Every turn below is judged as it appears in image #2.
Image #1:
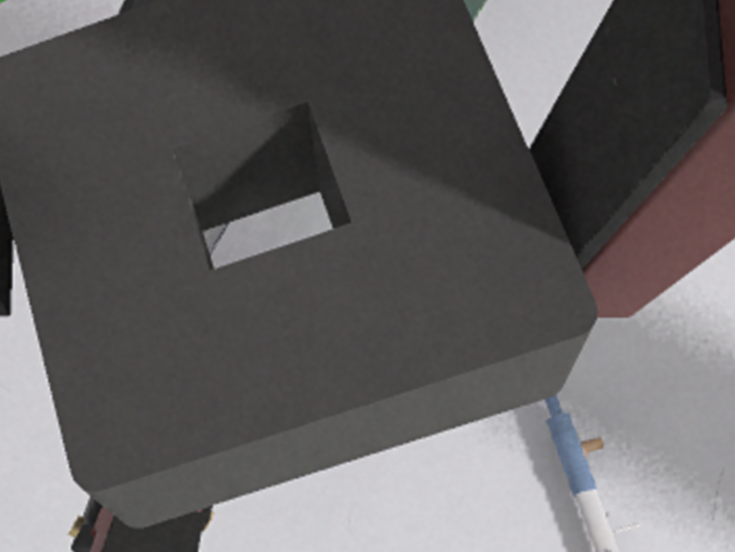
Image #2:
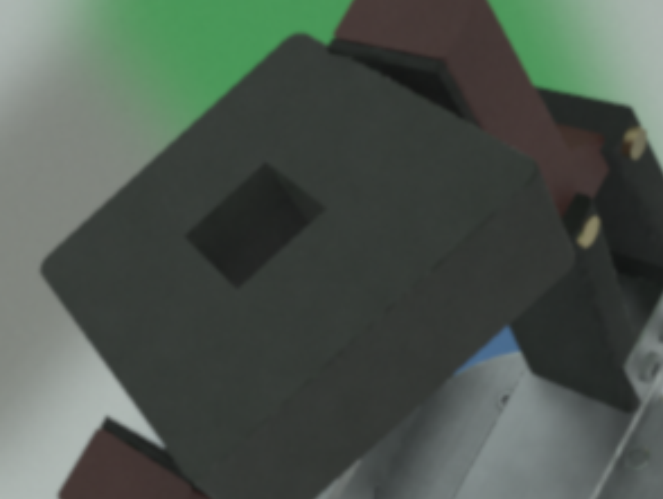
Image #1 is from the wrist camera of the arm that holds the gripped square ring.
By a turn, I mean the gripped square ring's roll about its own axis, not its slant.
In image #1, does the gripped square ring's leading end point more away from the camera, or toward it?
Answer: away
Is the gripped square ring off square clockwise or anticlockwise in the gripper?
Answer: clockwise
